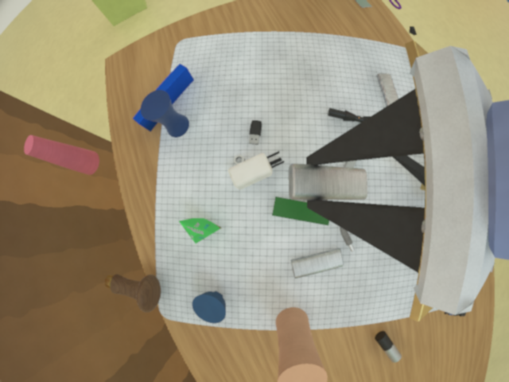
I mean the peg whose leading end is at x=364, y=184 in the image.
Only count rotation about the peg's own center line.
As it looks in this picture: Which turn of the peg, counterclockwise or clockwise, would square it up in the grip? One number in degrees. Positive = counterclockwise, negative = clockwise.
-6
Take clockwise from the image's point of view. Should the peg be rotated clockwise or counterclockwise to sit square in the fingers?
Clockwise
